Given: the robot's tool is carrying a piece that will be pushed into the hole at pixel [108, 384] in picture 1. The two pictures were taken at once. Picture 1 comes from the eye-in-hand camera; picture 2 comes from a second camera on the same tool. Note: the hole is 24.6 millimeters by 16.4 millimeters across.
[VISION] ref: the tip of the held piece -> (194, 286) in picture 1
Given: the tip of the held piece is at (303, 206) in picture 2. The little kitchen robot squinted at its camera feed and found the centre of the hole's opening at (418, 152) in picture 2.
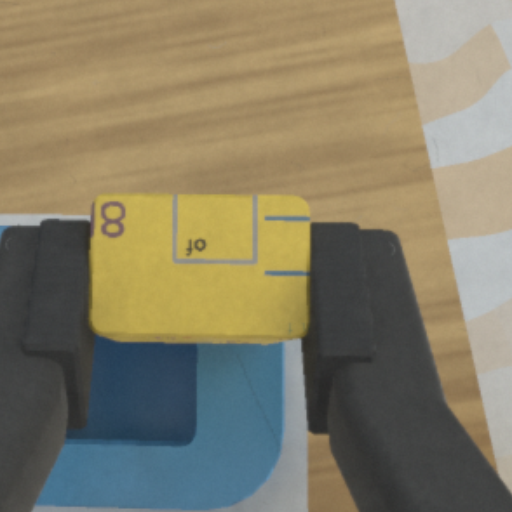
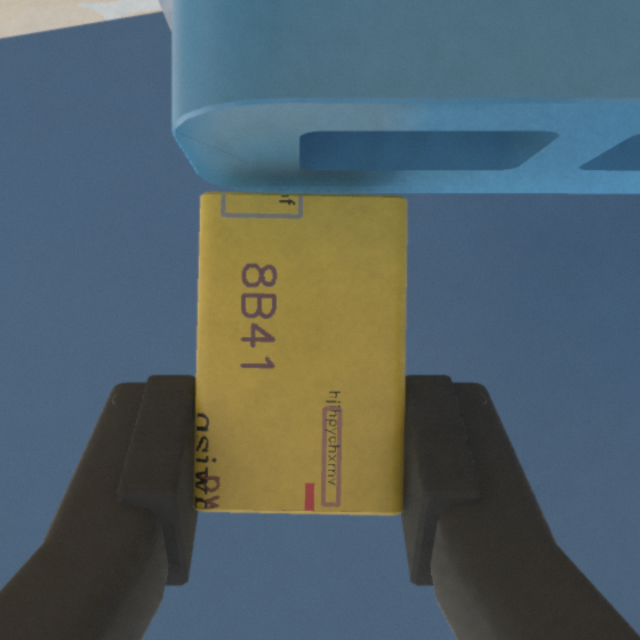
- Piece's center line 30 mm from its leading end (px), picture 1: (198, 269)
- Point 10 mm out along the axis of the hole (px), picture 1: (102, 384)
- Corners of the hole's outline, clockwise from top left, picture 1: (24, 324), (197, 327), (196, 447), (19, 442)
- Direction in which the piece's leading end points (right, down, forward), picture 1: [0.03, 0.15, 0.99]
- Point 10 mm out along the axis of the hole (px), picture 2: (418, 249)
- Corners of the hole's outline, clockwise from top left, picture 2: (299, 130), (566, 131), (513, 170), (299, 170)
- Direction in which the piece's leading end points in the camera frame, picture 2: [0.02, -1.00, 0.04]
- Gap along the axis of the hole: 3.2 mm
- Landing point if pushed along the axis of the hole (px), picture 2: (303, 180)
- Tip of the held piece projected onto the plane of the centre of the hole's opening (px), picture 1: (194, 289)
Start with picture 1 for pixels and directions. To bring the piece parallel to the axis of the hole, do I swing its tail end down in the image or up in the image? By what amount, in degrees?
Up, 1.7 deg
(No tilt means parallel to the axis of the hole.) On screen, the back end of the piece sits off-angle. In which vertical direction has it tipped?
Down
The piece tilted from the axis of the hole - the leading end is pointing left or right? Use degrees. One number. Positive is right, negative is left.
-1.1
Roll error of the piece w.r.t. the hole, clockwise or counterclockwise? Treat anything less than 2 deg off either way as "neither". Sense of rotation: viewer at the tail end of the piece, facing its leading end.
neither
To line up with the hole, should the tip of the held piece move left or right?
Left
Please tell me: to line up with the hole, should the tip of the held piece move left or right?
Left
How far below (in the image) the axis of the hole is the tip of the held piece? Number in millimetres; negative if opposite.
-13.4
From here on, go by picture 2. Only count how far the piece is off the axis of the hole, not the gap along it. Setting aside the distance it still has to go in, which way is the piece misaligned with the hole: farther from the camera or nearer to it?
Farther
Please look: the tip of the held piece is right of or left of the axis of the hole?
Left
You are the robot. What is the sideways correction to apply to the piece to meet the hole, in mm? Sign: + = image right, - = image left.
+12.8 mm
